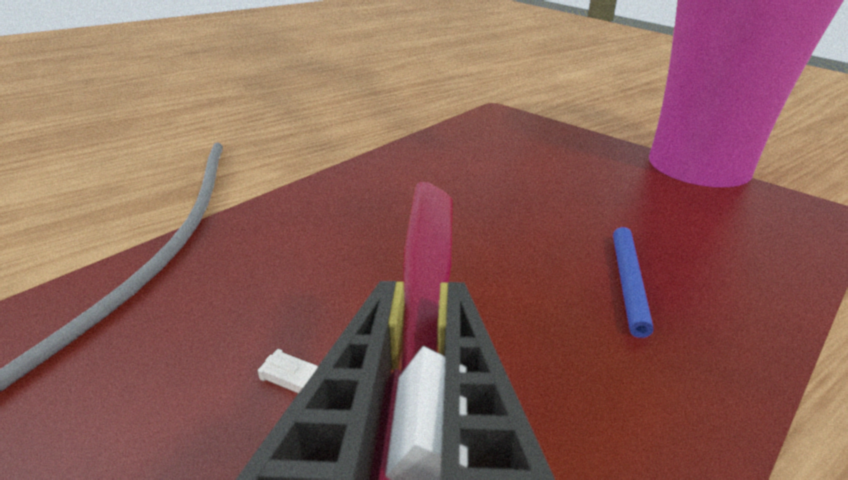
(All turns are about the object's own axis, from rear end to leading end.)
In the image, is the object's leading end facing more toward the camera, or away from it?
away
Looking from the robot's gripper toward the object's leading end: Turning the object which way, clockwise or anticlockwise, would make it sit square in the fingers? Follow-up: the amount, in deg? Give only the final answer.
anticlockwise, 31.1°
